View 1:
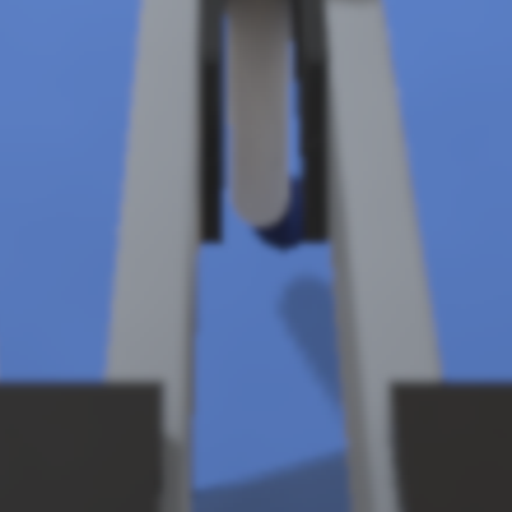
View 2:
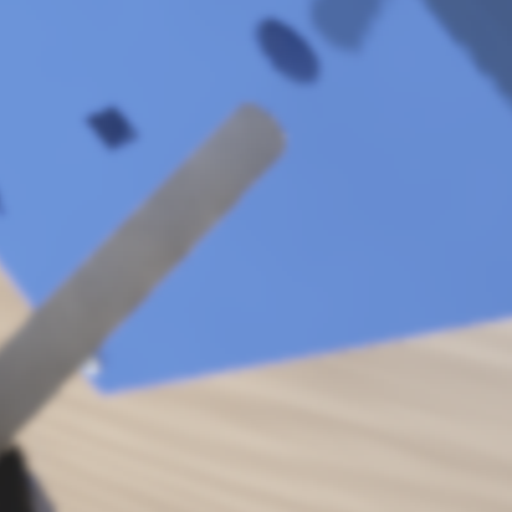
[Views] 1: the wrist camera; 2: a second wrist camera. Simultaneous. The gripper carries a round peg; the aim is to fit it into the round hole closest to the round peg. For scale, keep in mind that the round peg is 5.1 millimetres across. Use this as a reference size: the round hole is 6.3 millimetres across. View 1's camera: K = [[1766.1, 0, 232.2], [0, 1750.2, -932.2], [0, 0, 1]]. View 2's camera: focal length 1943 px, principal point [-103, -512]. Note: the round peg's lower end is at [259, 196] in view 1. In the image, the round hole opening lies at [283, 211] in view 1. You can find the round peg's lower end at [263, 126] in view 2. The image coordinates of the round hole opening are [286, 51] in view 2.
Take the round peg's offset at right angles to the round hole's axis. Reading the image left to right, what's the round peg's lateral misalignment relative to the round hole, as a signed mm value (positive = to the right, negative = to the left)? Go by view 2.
+2.6 mm
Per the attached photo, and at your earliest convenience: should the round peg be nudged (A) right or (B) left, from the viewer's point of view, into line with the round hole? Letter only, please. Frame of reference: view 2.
B
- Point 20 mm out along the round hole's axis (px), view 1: [279, 105]
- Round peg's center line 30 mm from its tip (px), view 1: [258, 21]
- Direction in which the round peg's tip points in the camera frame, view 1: [0.01, 0.83, 0.56]
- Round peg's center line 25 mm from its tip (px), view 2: [60, 336]
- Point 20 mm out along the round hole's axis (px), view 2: [139, 210]
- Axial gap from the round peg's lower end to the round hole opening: 7.1 mm
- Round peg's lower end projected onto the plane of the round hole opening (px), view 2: [313, 71]
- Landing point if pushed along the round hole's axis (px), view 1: [261, 231]
